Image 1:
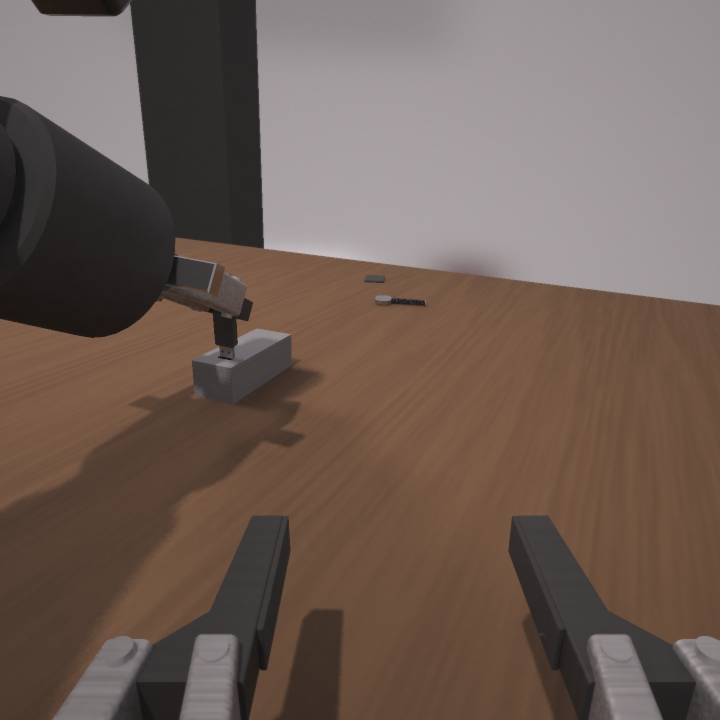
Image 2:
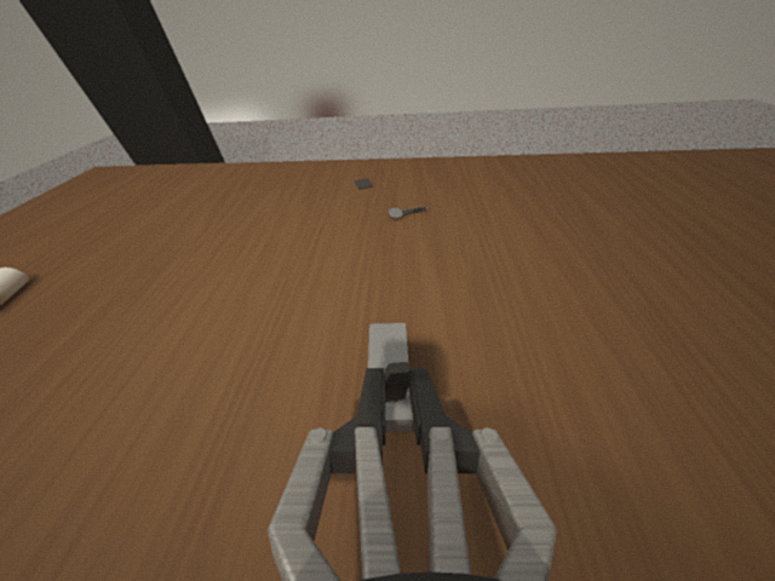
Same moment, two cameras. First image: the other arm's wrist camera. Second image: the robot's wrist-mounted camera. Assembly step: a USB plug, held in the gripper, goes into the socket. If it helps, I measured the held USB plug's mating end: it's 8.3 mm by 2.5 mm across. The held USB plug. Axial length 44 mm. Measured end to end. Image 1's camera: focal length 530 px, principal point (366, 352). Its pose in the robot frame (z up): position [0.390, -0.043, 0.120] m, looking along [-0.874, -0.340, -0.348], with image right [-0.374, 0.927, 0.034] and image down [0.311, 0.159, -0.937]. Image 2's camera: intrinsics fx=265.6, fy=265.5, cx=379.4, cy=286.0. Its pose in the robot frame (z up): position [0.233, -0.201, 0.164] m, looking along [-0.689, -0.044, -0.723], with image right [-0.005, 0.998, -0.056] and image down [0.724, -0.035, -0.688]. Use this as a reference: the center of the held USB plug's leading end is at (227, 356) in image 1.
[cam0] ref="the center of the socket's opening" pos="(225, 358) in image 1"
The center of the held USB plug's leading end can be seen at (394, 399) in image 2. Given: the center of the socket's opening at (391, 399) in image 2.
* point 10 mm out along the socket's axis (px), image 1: (224, 339)
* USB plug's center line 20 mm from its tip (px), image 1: (224, 320)
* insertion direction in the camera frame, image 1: [-0.03, 0.94, 0.35]
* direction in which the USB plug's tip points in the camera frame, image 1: [-0.05, 0.90, 0.44]
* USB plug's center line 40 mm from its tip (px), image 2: (398, 370)
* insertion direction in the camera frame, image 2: [0.06, 0.69, 0.72]
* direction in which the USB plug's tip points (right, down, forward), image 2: [0.00, 0.62, 0.78]
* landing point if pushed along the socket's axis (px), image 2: (394, 399)
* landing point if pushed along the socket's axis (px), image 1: (227, 358)
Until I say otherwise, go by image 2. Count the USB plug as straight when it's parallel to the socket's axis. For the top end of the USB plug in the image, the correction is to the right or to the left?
left
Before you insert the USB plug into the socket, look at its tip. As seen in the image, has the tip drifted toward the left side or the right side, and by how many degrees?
The left side, 3 degrees
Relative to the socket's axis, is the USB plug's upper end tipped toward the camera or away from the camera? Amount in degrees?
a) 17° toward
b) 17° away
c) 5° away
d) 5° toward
d
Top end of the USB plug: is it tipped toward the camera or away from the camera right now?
toward
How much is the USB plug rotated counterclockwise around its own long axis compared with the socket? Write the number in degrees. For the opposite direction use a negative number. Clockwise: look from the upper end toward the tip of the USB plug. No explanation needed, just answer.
6
